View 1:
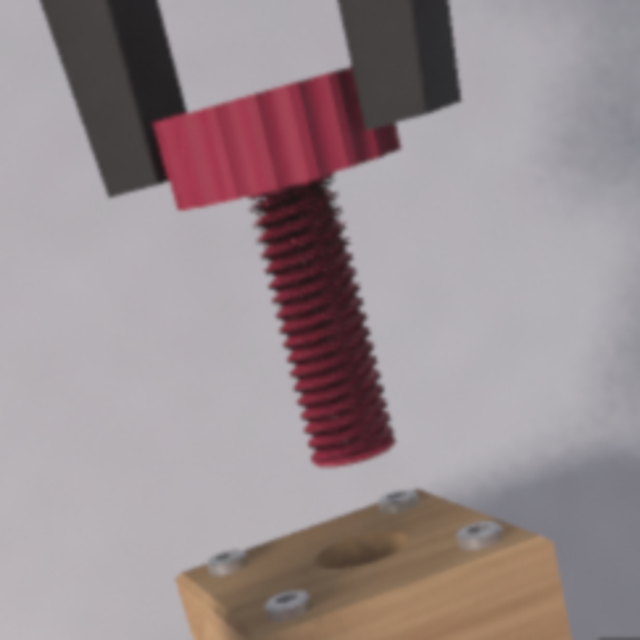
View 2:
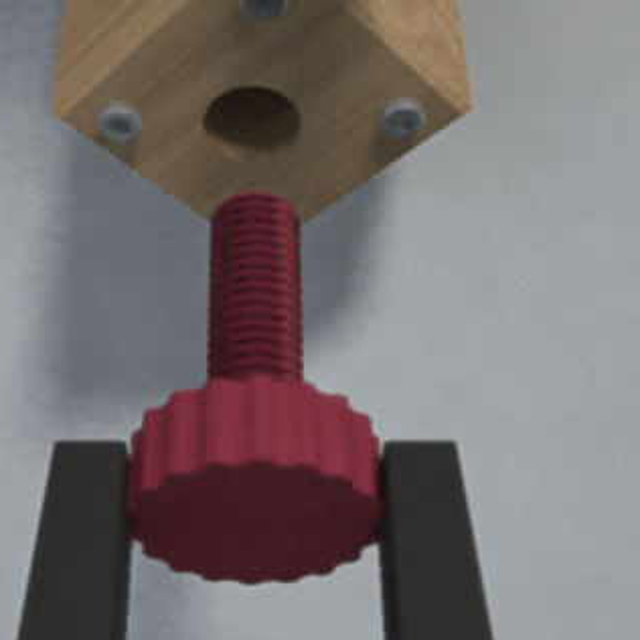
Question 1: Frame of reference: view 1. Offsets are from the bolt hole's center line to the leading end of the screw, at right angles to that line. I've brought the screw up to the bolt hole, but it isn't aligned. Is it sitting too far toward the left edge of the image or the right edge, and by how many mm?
The right edge, 1.8 mm

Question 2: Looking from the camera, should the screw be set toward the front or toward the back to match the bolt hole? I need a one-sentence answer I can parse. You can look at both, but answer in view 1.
It should be set toward the front.

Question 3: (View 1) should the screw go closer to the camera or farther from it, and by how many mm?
closer to the camera, 4.4 mm

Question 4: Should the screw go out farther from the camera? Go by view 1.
No
